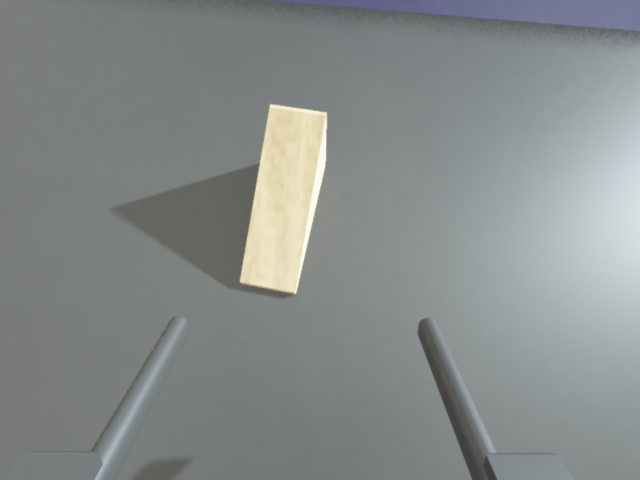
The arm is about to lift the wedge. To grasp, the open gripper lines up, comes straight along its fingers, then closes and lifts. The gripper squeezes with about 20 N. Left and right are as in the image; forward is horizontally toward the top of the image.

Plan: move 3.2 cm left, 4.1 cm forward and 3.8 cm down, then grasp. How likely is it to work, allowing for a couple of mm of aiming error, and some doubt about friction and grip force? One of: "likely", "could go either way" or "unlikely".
unlikely

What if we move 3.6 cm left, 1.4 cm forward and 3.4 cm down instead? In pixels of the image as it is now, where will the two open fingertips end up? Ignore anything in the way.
(141, 313) and (321, 314)

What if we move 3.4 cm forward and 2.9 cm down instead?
(218, 269) and (394, 270)

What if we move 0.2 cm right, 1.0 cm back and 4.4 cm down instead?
(219, 366) and (400, 367)
